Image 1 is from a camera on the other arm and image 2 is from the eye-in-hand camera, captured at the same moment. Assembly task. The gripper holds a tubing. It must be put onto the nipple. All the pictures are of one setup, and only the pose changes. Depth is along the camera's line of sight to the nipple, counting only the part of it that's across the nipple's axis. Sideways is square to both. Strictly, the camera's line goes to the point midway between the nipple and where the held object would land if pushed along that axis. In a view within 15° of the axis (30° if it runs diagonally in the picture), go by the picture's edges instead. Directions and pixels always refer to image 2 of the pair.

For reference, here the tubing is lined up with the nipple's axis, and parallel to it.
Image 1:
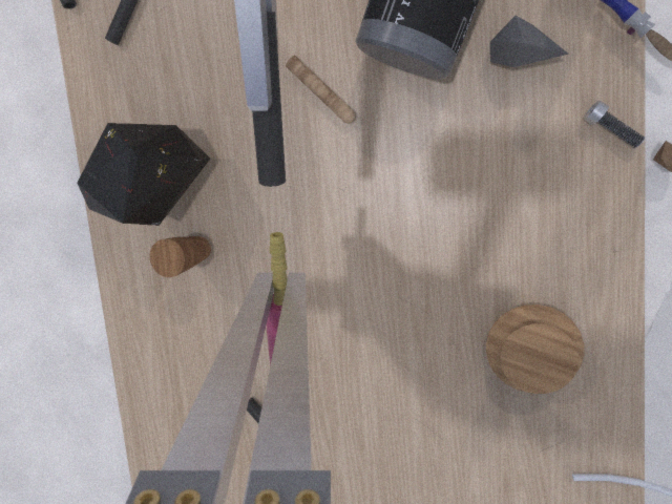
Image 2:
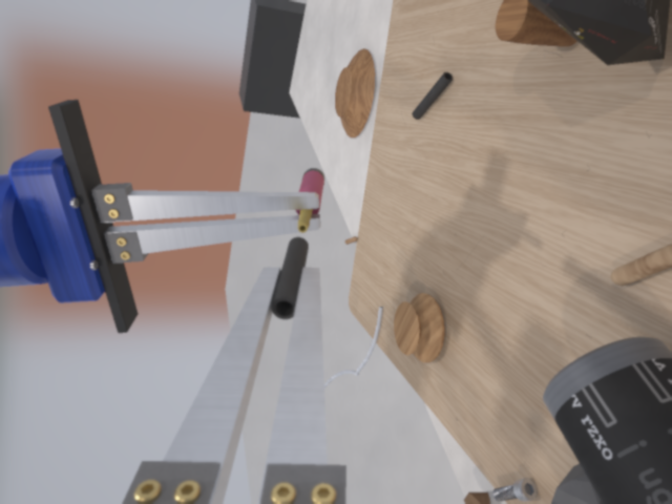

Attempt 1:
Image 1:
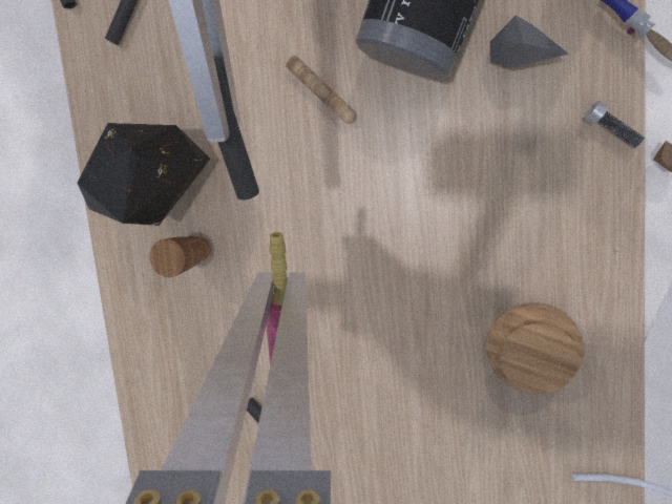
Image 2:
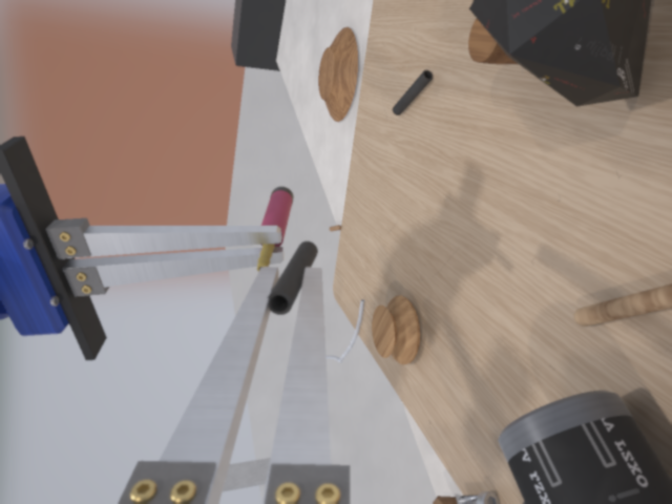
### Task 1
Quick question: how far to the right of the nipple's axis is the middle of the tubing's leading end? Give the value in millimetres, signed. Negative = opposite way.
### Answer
18.8
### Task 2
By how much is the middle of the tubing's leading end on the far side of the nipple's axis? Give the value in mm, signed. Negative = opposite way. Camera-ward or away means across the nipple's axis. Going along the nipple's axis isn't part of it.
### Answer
-19.6
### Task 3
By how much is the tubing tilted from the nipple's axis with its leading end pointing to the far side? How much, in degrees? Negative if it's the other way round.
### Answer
8
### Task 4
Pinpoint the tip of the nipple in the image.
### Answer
(261, 269)

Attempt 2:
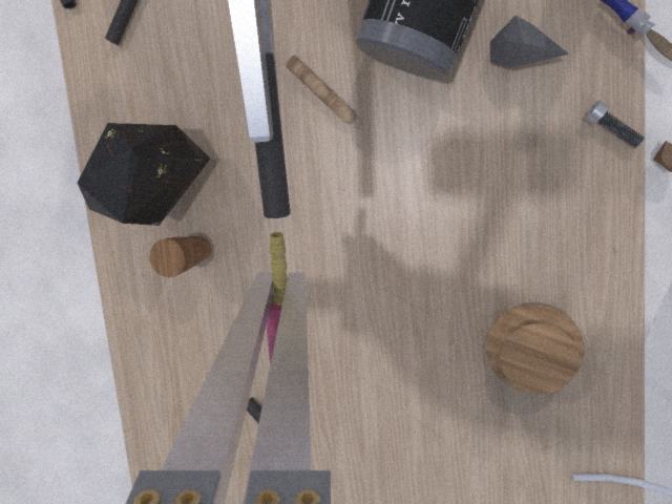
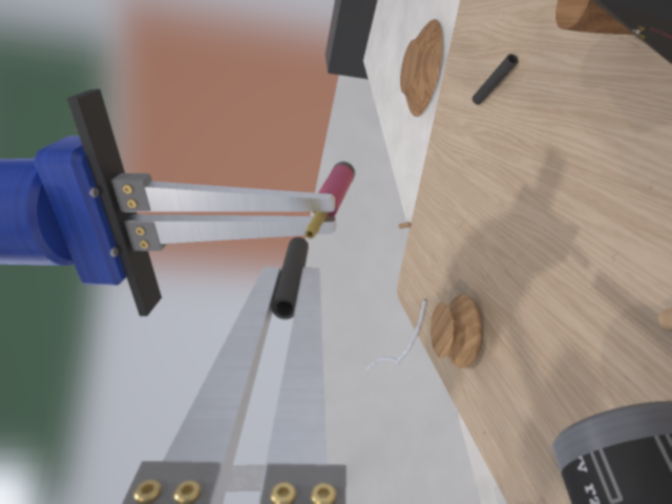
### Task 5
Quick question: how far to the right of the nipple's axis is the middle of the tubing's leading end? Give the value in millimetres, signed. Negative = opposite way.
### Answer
-1.9
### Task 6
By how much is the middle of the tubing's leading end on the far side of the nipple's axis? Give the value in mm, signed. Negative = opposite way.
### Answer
2.6
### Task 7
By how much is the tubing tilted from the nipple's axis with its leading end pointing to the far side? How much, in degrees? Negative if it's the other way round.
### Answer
9
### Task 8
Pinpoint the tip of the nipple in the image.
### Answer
(309, 234)
